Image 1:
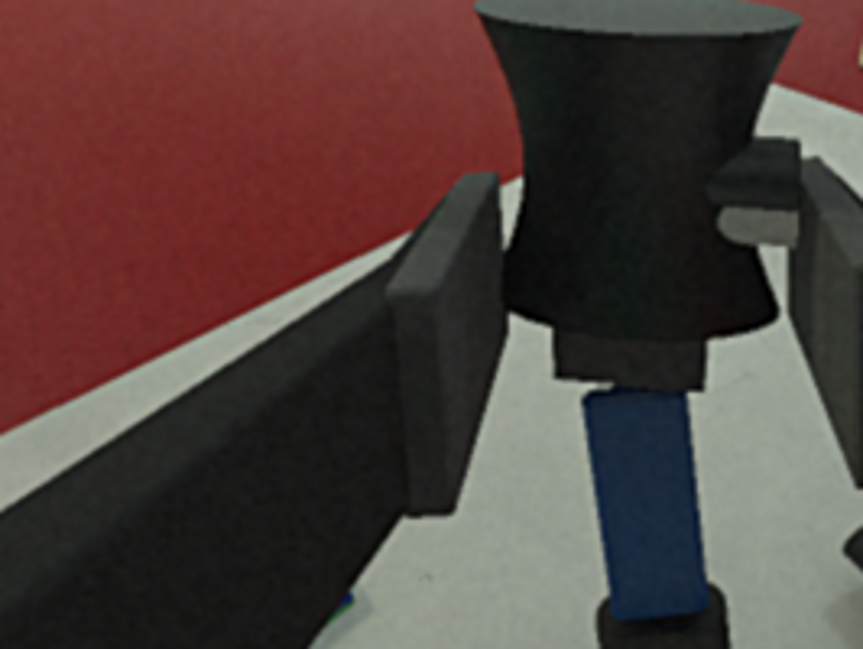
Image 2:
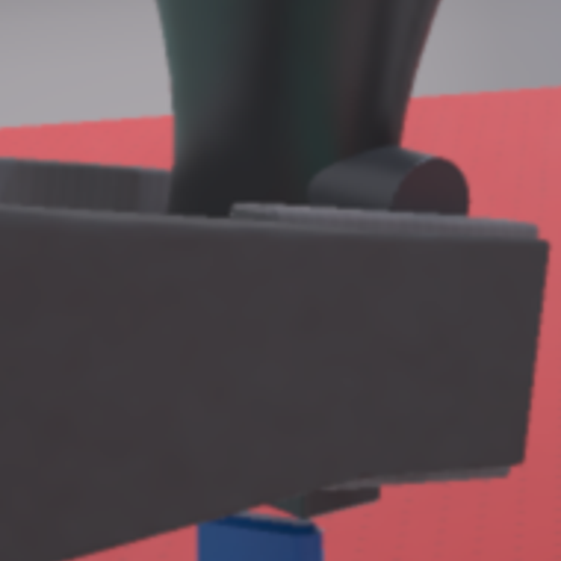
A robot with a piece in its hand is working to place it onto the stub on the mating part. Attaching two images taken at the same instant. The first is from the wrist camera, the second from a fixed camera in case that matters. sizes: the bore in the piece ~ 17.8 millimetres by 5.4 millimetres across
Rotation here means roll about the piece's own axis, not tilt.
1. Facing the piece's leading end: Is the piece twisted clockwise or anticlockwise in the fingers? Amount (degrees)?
Anticlockwise, 9 degrees
